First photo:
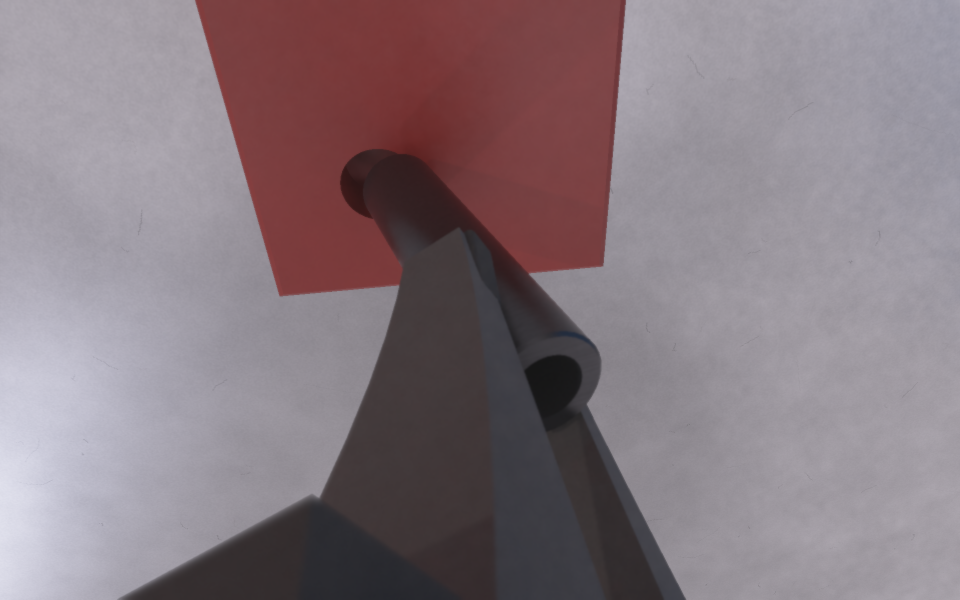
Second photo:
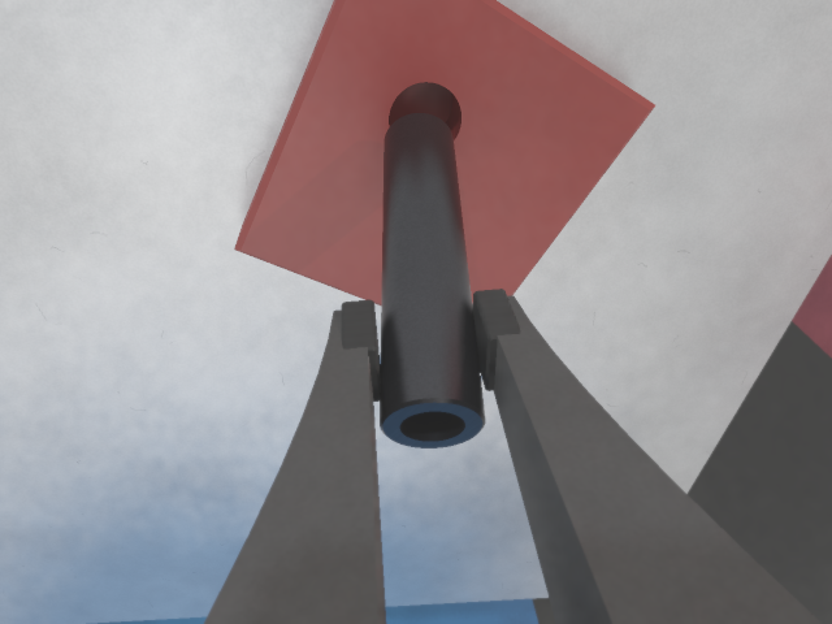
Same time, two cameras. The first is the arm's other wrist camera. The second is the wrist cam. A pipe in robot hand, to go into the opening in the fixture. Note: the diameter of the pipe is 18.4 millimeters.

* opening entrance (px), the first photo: [379, 185]
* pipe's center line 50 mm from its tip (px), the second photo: [425, 287]
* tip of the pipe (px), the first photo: [400, 190]
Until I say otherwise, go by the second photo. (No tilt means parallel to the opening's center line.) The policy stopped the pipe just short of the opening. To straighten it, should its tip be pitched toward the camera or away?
Its tip should be pitched away from the camera.
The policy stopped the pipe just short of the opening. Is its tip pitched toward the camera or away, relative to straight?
Its tip is pitched toward the camera.
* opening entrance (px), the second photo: [425, 120]
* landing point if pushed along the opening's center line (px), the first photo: [400, 182]
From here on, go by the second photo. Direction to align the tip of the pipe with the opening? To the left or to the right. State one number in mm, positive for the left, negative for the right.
-3.6
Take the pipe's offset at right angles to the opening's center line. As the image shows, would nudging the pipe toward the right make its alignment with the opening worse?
No
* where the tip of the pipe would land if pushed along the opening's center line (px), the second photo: [417, 138]
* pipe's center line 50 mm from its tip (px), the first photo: [470, 284]
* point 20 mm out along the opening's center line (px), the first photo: [377, 224]
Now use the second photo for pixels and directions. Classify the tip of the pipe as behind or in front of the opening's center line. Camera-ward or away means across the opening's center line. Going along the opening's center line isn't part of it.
behind
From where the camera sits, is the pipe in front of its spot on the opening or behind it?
behind
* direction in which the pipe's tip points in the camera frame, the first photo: [-0.36, -0.48, 0.80]
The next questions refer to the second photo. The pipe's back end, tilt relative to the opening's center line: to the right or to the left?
left
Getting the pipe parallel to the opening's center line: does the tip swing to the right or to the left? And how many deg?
left, 8.6 deg
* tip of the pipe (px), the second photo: [418, 144]
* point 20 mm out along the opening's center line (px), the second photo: [434, 146]
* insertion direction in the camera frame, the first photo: [-0.10, -0.59, 0.80]
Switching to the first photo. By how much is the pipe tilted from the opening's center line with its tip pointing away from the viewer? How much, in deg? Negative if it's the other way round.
6.5
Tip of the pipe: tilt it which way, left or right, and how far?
14.7° to the right
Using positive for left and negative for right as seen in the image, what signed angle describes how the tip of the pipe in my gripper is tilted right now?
14.7°
